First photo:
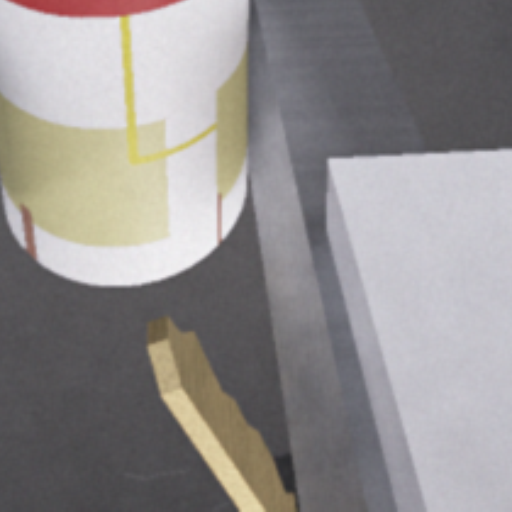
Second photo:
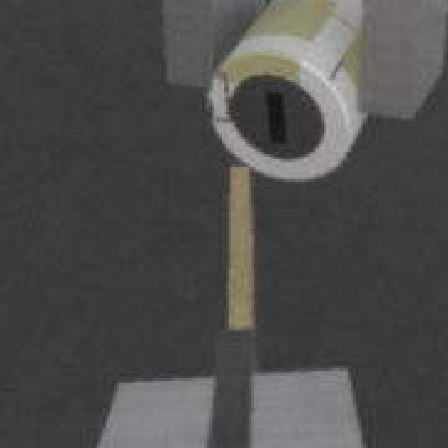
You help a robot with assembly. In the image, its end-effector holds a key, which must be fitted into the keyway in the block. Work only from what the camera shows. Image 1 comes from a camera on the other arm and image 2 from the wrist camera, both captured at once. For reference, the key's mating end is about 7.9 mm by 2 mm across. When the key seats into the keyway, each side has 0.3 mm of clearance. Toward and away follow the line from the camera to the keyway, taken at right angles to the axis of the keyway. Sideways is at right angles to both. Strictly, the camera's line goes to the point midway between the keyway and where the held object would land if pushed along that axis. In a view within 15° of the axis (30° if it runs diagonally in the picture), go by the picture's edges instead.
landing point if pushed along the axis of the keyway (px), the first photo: (150, 201)

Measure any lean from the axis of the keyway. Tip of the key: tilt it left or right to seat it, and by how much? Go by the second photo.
Right by 18°

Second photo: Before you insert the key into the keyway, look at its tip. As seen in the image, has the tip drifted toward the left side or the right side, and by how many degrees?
The left side, 18 degrees
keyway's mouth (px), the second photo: (276, 118)
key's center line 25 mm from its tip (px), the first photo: (260, 484)
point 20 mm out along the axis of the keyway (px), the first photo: (136, 331)
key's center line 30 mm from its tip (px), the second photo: (242, 358)
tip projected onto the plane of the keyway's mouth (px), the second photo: (290, 107)

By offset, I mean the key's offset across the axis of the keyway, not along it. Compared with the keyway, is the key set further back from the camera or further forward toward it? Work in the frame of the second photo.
Further forward

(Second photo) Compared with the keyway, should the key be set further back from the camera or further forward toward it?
Further back
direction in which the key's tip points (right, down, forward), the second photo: [-0.05, -0.58, 0.81]
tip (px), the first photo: (157, 330)
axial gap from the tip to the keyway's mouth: 16.8 mm
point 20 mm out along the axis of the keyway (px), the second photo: (217, 207)

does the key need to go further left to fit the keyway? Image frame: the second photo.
yes

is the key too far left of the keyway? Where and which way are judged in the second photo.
no

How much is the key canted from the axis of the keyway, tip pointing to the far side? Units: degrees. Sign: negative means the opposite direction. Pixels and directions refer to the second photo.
15
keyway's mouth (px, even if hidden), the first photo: (125, 181)
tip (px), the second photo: (242, 180)
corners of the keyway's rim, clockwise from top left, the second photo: (265, 90), (283, 93), (286, 145), (269, 142)
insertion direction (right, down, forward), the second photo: [0.34, -0.60, 0.73]

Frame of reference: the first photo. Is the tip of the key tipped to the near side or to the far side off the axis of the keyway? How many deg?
far side, 5°

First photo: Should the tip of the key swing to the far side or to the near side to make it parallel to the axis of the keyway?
near side
